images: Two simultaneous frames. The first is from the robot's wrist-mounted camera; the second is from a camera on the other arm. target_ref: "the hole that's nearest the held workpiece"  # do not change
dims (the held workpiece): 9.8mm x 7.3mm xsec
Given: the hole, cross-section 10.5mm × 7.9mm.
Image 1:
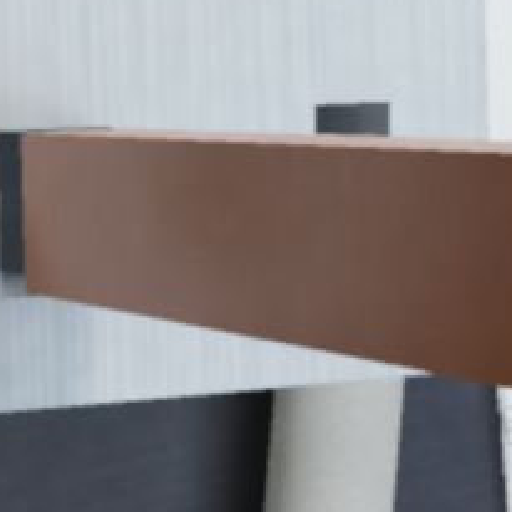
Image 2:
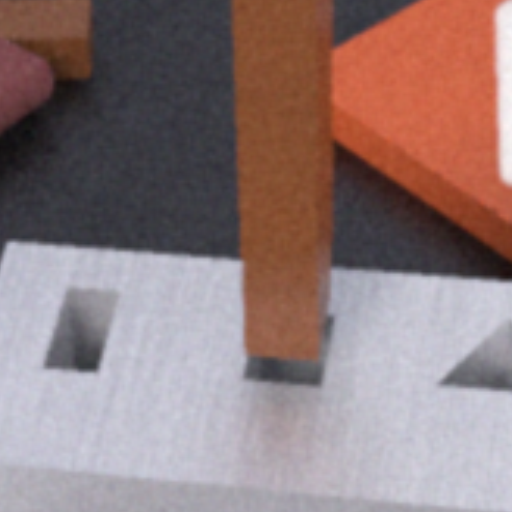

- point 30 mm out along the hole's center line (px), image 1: (274, 234)
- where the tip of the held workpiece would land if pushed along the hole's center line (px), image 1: (57, 207)
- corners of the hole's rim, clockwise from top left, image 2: (258, 308), (335, 315), (321, 386), (242, 379)
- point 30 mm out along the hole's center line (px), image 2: (284, 109)
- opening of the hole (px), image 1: (57, 211)
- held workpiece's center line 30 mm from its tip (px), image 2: (284, 83)
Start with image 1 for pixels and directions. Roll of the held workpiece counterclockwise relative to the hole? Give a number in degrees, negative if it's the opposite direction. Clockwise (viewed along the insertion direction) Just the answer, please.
0
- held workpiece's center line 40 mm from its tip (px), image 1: (397, 245)
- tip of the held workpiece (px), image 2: (288, 325)
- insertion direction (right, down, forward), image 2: [0.06, 0.66, 0.75]
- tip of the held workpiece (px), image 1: (76, 209)
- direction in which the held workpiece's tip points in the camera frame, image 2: [0.05, 0.66, 0.75]
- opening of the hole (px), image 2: (289, 347)
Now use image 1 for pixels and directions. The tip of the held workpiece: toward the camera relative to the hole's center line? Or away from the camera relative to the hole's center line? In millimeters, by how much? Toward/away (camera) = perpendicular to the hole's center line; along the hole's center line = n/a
0.0 mm
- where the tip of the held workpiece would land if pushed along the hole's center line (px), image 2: (289, 348)
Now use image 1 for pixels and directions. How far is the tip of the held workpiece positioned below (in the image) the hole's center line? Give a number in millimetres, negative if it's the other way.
-0.3
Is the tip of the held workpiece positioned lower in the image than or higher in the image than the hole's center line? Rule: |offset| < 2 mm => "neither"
neither
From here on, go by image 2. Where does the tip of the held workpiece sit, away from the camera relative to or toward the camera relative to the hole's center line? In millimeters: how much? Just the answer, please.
toward, 0.3 mm
